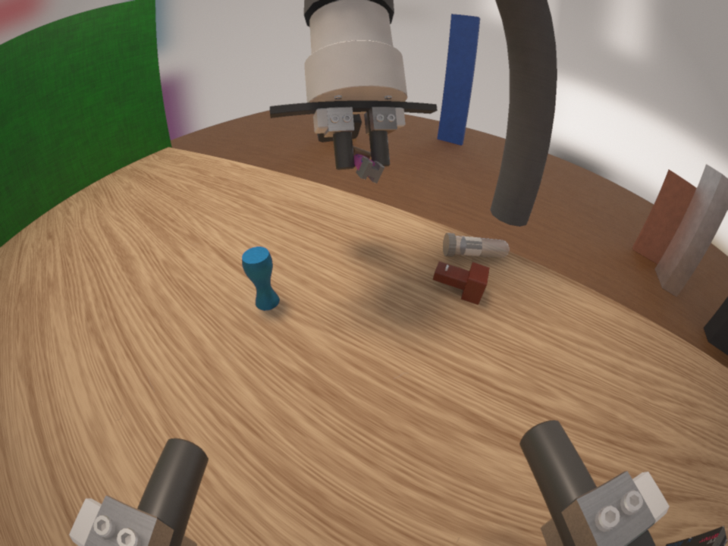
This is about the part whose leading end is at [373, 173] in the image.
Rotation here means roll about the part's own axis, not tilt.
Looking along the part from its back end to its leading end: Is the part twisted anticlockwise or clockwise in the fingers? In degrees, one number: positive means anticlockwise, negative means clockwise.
23
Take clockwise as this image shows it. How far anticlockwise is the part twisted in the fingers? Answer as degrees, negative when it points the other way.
-23
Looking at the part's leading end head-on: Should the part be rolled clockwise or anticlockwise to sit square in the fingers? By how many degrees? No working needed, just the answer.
Anticlockwise, 23°
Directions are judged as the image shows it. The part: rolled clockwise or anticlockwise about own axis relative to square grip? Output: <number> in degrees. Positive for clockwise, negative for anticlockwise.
23
